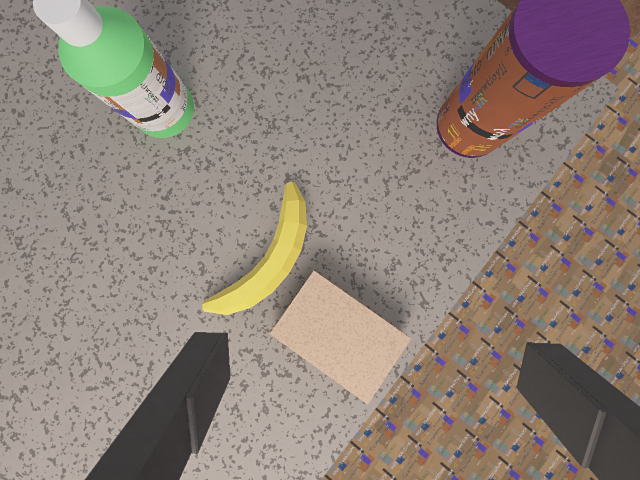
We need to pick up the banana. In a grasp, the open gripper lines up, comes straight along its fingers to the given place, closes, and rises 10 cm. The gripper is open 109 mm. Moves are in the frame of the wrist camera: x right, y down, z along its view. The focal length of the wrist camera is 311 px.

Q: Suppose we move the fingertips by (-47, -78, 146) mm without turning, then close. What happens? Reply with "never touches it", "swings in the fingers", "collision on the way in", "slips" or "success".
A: never touches it

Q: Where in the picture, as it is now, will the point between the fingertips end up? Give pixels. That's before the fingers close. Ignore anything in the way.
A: (288, 201)
